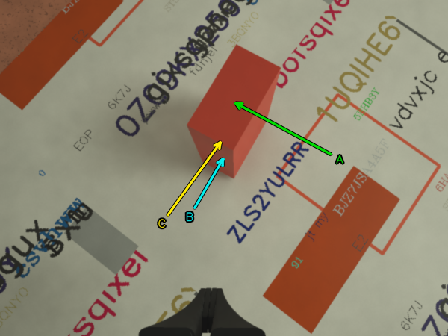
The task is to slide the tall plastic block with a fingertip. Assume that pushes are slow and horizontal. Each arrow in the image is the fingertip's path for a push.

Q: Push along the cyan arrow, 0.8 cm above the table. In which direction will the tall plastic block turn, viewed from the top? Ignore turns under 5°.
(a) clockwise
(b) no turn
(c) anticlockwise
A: b
